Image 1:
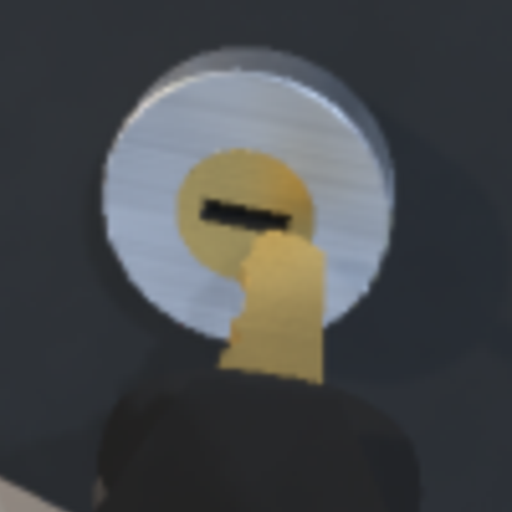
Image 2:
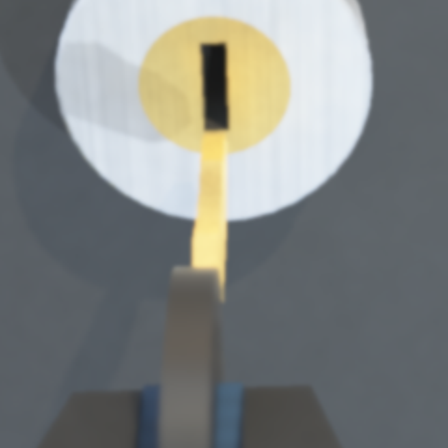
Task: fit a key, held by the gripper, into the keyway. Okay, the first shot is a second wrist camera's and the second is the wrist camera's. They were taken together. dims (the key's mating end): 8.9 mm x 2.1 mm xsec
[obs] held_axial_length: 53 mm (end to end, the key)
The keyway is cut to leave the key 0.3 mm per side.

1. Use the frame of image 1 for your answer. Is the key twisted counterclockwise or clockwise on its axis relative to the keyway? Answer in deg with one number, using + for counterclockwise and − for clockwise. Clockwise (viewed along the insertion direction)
0

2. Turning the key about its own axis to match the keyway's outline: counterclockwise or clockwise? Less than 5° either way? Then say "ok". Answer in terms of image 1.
ok

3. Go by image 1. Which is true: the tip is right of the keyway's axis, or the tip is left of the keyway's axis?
Right

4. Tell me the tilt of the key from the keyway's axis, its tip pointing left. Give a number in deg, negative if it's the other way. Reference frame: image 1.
5

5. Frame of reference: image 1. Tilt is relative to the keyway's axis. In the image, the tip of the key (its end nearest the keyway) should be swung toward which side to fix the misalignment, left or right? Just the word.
right
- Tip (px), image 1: [280, 241]
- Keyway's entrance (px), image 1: [245, 217]
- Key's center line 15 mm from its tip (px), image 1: [274, 311]
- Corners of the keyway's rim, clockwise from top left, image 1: [202, 197], [291, 215], [287, 237], [199, 220]
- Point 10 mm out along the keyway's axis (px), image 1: [230, 257]
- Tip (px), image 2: [215, 145]
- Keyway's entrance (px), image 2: [215, 87]
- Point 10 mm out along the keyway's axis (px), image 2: [212, 133]
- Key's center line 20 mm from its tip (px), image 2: [208, 271]
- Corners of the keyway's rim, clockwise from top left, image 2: [199, 42], [227, 42], [229, 130], [203, 131]
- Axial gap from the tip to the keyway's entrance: 4 mm
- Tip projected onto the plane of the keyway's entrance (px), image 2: [216, 126]
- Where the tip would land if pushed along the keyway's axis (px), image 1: [285, 225]

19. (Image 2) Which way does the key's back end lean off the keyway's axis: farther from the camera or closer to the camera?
Farther

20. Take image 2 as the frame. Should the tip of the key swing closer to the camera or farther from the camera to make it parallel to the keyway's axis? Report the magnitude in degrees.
5° farther
